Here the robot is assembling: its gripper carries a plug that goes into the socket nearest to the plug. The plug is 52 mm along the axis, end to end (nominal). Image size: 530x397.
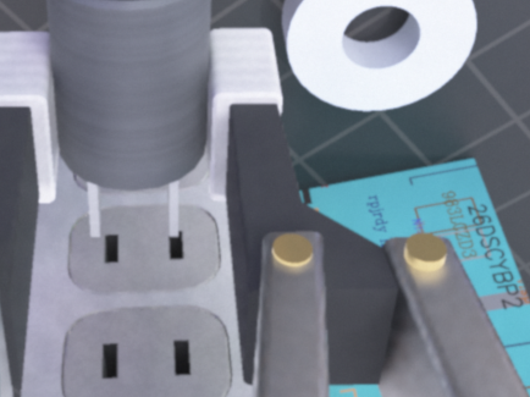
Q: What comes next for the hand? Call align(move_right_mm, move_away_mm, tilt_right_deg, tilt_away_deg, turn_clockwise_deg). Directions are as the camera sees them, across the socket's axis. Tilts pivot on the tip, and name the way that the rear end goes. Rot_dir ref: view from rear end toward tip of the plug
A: align(-0.3, -5.7, -3, 1, -1)
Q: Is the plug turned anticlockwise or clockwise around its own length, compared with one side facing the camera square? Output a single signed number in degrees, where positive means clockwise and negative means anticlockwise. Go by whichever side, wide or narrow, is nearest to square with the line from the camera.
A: +1
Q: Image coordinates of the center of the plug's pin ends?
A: [134, 224]
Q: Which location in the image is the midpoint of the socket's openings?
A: [145, 359]
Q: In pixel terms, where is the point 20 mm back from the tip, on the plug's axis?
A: [132, 133]
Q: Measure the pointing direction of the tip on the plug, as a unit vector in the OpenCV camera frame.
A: [0.03, 0.79, 0.61]
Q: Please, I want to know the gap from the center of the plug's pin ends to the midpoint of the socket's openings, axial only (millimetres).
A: 27.5
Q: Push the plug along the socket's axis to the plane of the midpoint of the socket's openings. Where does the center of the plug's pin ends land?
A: [145, 333]
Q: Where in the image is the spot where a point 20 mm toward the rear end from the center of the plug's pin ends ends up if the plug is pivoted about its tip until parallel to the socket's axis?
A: [125, 131]
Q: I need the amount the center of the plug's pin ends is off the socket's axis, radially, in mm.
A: 5.7
